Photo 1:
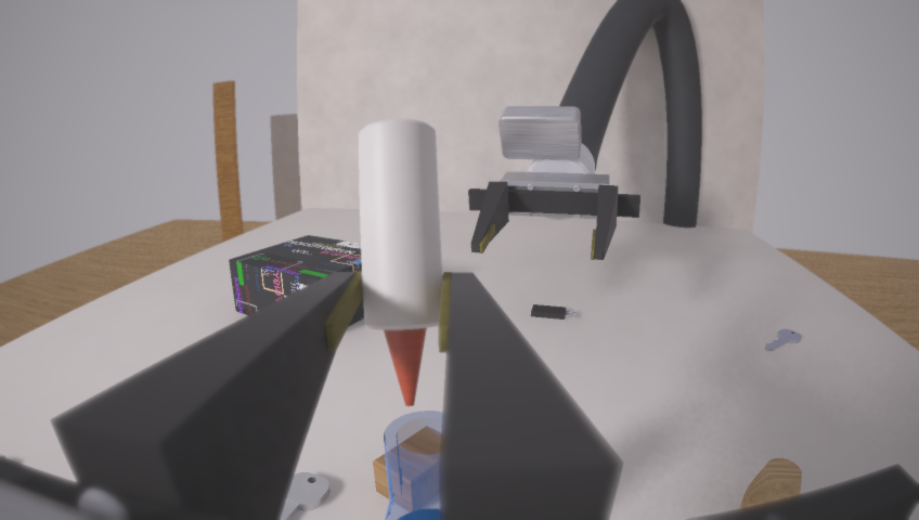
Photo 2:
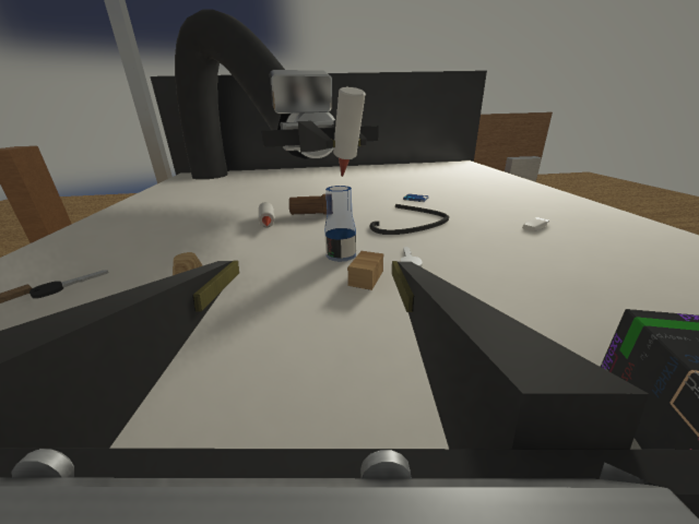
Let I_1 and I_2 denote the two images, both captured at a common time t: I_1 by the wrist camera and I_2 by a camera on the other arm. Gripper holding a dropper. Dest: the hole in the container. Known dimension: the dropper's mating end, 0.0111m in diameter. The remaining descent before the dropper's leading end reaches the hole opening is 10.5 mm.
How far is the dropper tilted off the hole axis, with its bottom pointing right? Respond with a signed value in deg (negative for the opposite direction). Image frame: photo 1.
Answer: 1

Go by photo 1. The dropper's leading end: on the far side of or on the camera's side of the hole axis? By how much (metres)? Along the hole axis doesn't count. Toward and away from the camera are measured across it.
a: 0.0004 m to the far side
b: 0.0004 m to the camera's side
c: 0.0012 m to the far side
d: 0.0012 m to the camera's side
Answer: d

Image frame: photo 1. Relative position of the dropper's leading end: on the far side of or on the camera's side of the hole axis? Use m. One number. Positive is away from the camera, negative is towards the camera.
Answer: -0.0012

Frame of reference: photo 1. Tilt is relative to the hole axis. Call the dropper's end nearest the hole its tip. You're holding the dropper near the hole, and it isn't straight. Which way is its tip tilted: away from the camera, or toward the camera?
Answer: toward

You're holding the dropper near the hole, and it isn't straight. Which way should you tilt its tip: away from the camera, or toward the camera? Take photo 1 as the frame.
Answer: away

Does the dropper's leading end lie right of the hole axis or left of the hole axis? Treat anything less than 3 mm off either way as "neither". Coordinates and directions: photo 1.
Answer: Left

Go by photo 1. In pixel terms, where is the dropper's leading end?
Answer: (409, 405)

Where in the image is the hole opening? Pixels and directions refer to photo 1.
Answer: (427, 434)

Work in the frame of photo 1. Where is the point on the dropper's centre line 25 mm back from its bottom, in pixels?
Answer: (403, 306)

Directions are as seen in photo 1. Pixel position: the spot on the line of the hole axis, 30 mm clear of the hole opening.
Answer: (424, 333)

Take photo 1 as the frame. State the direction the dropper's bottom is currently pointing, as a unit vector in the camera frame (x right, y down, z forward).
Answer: [0.05, 1.00, -0.04]

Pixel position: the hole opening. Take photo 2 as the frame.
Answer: (338, 188)

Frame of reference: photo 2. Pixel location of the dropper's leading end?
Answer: (342, 175)

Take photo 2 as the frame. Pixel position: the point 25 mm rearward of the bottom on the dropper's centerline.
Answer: (345, 149)

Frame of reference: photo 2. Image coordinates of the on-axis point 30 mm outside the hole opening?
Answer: (337, 153)

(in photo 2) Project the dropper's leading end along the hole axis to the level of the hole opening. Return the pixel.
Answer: (342, 187)

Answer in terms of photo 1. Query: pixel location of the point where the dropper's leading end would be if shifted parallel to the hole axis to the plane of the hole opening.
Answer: (411, 438)
